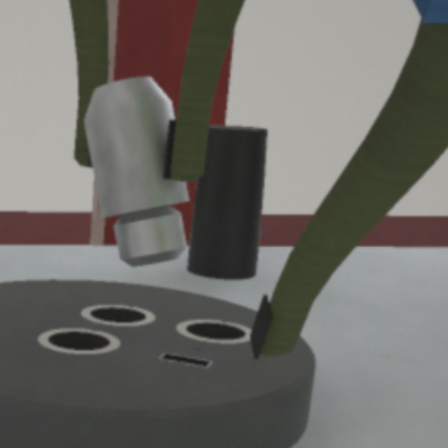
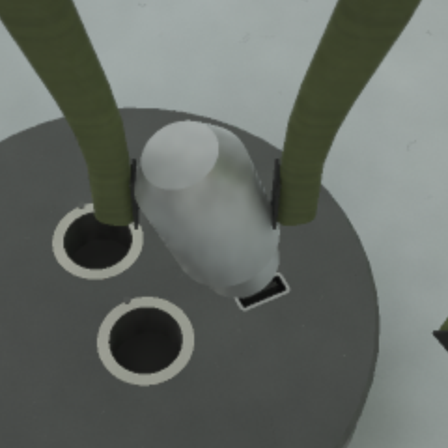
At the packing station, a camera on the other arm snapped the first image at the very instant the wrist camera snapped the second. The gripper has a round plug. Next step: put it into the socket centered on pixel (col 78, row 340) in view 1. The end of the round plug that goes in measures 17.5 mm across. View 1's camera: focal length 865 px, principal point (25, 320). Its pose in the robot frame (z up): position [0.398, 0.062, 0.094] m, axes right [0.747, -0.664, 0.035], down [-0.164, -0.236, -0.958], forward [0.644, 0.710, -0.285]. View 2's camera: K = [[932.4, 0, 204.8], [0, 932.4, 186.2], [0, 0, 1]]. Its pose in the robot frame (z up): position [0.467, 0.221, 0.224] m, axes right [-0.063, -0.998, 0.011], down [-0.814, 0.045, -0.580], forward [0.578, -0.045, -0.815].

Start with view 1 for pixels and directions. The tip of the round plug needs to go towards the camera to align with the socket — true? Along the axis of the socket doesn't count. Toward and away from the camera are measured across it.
no

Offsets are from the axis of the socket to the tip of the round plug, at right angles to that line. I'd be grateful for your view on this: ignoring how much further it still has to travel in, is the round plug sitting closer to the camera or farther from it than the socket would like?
closer

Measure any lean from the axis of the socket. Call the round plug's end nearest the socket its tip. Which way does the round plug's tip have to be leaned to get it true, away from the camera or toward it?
Away

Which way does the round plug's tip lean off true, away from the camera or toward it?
Toward

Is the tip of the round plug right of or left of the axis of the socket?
right

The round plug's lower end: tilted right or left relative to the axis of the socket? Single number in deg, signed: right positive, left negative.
+14.3

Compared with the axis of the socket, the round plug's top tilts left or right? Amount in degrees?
left, 14.3°
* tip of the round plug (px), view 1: (154, 262)
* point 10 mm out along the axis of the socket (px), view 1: (80, 307)
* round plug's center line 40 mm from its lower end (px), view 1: (127, 109)
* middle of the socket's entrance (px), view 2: (145, 339)
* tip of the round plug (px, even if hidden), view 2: (243, 266)
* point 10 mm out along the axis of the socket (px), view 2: (144, 320)
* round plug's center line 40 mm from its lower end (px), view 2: (189, 172)
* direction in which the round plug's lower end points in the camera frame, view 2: [0.28, 0.51, 0.81]
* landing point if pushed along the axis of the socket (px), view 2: (238, 322)
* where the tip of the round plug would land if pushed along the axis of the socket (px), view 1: (147, 359)

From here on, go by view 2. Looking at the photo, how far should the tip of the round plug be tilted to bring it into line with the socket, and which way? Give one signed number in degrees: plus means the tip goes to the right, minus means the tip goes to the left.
-17.0°

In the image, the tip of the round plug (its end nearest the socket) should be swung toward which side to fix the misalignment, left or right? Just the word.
left
